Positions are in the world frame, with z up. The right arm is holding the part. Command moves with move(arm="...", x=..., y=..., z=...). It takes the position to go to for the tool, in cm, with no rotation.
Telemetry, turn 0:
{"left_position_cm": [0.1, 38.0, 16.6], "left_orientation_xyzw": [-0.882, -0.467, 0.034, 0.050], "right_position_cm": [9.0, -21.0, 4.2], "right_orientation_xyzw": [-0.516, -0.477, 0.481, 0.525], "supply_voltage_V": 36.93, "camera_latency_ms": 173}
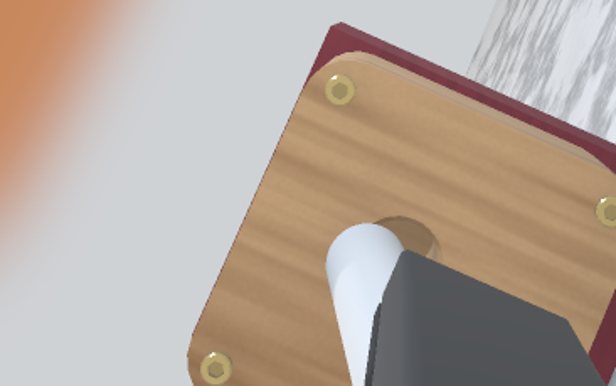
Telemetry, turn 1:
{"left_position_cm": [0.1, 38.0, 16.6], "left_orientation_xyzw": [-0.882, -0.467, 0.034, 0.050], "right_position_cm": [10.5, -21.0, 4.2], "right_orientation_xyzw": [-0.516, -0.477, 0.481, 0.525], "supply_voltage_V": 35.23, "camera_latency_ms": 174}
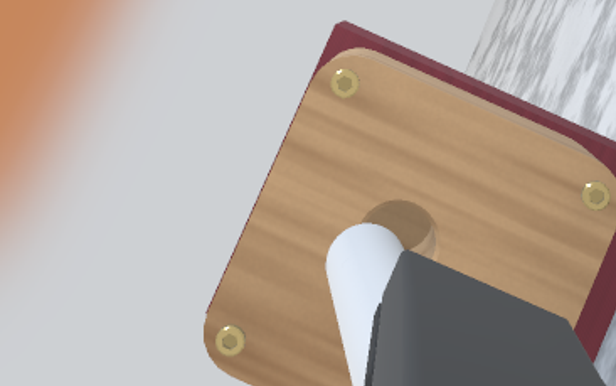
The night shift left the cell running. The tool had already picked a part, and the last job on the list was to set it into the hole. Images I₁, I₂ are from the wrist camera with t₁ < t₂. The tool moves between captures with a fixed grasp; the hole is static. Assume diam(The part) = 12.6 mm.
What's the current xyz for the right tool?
[10.5, -21.0, 4.2]
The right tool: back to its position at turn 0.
move(arm="right", x=9.0, y=-21.0, z=4.2)
